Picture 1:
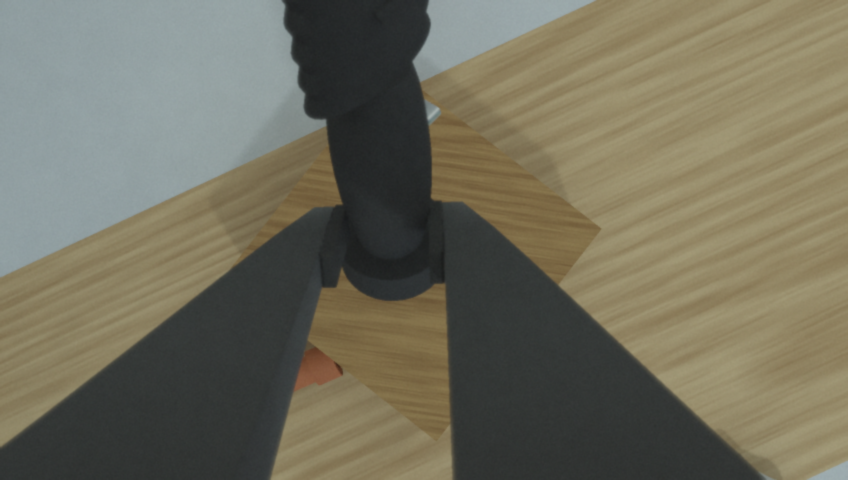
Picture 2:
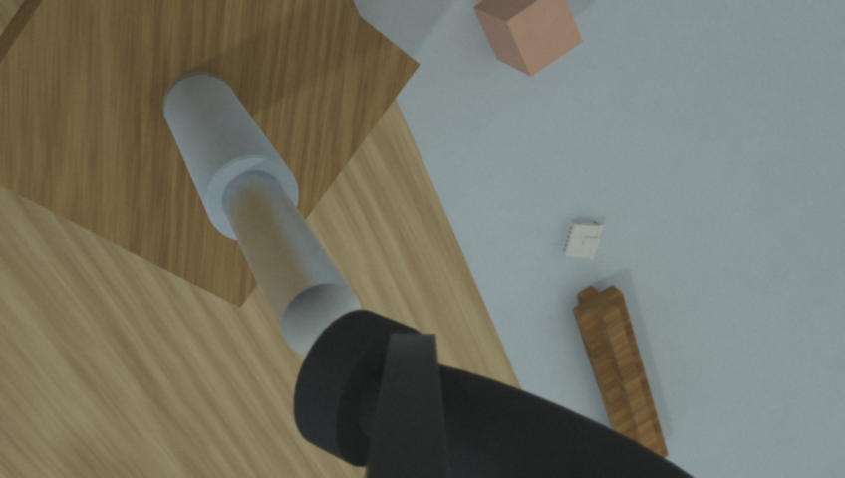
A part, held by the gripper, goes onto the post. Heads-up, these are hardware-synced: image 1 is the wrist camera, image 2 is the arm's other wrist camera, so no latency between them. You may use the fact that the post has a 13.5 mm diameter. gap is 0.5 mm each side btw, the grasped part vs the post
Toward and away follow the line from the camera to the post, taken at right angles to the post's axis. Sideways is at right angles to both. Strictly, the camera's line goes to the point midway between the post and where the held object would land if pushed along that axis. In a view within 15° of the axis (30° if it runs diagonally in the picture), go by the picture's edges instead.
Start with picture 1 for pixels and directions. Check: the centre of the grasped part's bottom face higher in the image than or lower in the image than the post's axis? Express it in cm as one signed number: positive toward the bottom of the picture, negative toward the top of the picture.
0.16

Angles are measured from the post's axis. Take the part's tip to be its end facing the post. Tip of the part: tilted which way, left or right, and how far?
2° to the right

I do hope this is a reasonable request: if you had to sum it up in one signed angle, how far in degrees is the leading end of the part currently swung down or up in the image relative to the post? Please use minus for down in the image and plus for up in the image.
-31°

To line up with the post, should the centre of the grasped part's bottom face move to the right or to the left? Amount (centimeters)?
0.00 cm
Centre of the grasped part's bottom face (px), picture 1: (394, 254)
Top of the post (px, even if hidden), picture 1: (397, 247)
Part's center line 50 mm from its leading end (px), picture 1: (370, 75)
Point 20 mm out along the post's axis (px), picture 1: (393, 245)
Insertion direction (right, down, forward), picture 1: [0.01, 0.02, 1.00]
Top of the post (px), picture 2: (322, 320)
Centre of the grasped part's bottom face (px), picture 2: (342, 376)
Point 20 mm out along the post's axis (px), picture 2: (360, 387)
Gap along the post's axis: 1.66 cm
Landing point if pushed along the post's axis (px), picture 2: (312, 322)
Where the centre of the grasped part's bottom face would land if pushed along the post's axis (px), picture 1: (398, 254)

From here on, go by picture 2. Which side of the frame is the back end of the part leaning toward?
Right

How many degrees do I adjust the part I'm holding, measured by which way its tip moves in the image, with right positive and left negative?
29°

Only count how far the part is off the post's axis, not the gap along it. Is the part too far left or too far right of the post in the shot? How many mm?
Left, 1.5 mm

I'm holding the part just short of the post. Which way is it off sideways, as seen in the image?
Left.
